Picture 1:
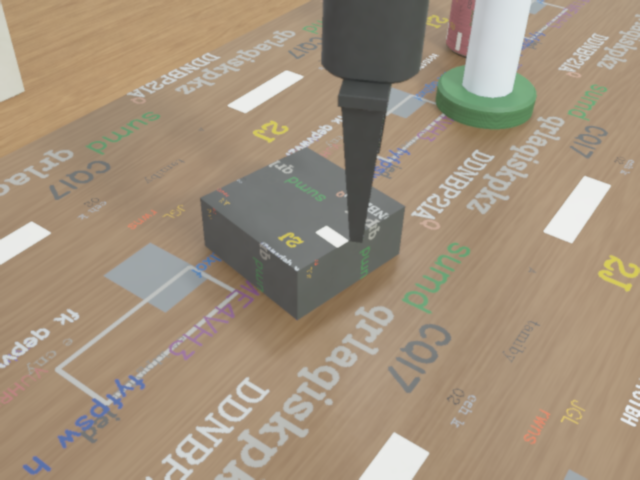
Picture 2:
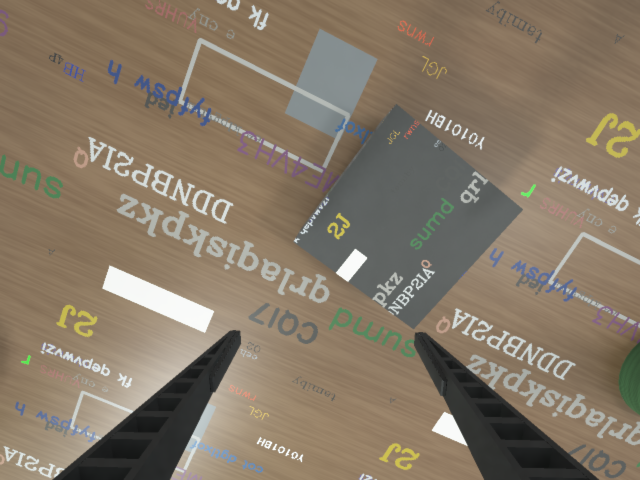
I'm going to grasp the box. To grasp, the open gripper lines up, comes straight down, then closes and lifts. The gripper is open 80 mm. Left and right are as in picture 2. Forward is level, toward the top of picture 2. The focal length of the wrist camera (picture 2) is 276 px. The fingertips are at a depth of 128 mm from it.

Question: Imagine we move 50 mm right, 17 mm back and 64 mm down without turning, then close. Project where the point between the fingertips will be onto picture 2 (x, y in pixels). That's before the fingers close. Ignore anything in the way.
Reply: [398, 310]

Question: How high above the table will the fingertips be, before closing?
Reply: 26 mm

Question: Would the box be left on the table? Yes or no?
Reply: Yes

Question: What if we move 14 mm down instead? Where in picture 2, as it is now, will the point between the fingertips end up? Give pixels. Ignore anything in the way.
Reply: [326, 322]

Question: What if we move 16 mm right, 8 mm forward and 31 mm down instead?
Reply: [355, 294]
